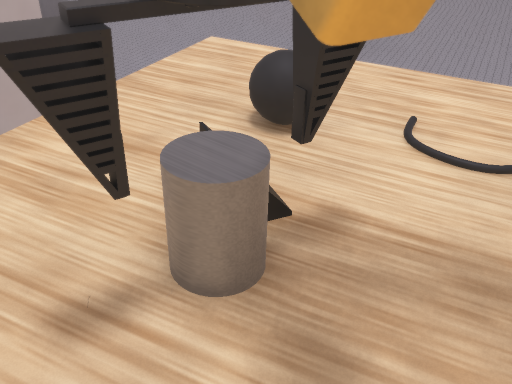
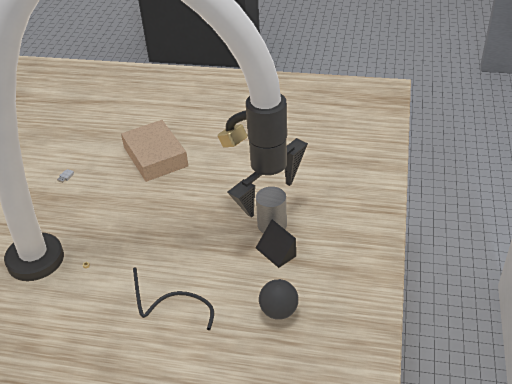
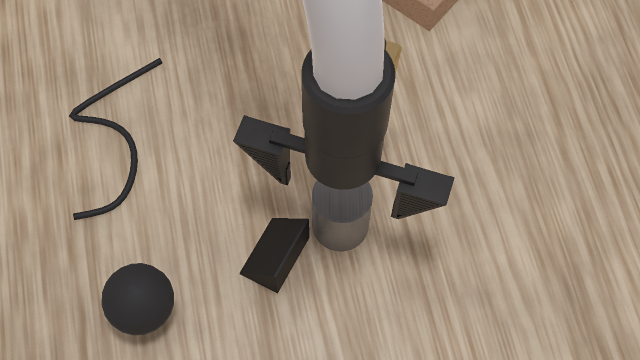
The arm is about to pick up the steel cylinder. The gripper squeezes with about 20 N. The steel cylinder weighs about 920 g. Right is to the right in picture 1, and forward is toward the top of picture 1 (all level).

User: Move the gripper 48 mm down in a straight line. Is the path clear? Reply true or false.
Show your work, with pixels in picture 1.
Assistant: Path of the gripper's tip: (219, 163) to (220, 246)
Height above the table: 58 mm to 10 mm
Nothing is in the way.
Answer: true
